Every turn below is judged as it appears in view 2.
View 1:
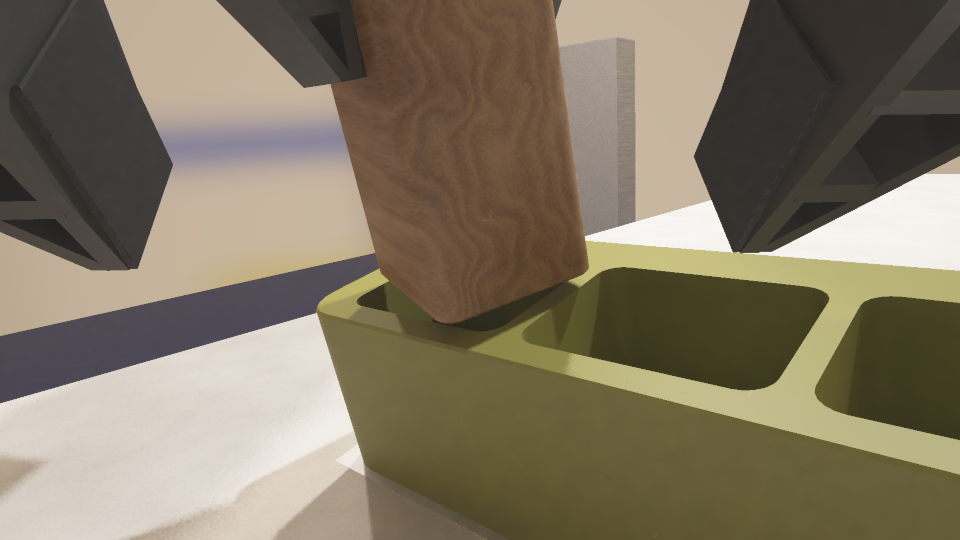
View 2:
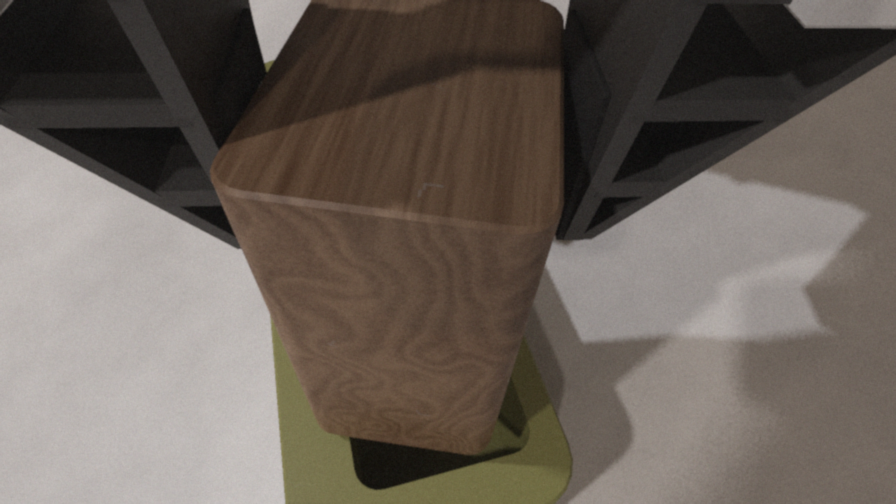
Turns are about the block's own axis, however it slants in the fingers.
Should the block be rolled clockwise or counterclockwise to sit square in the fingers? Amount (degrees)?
12 deg counterclockwise
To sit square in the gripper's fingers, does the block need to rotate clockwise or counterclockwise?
Counterclockwise
